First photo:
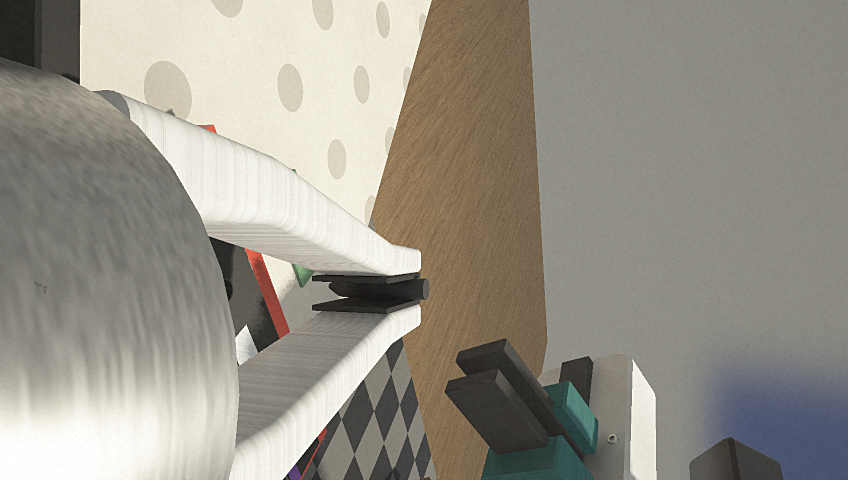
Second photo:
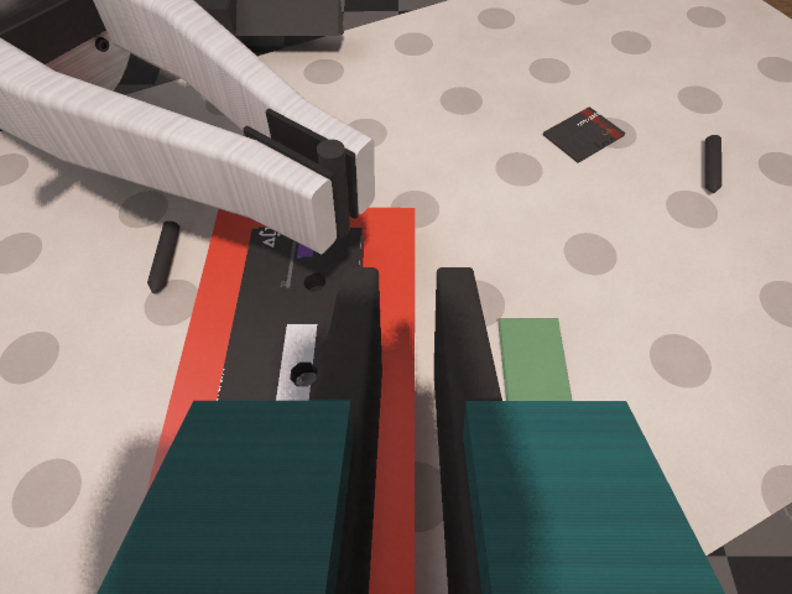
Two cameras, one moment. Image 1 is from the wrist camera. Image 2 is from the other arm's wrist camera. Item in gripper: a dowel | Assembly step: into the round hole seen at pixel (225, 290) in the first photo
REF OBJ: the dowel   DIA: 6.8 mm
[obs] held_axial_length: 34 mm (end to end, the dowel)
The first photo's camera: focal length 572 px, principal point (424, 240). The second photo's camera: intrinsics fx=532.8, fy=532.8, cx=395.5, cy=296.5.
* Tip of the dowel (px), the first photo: (329, 286)
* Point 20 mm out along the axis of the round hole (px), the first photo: (277, 295)
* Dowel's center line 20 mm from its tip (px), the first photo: (384, 287)
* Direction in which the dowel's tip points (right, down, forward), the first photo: [-0.95, 0.00, 0.31]
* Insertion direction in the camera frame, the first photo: [-0.94, -0.04, 0.33]
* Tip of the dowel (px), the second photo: (339, 237)
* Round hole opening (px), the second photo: (314, 281)
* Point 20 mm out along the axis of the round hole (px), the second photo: (305, 247)
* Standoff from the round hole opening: 0.0317 m
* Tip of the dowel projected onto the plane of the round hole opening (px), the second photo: (348, 293)
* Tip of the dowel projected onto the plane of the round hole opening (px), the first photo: (250, 280)

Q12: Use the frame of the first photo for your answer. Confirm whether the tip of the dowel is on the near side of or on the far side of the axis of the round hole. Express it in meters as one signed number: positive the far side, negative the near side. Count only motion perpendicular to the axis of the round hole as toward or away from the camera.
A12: 0.0127

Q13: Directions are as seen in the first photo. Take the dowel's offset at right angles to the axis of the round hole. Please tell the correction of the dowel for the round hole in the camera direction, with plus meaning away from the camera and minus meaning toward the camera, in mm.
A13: -12.7 mm

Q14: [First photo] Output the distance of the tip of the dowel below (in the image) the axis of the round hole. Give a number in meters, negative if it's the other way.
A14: -0.0044

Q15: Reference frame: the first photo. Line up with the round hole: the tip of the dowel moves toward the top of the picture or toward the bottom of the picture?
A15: Down
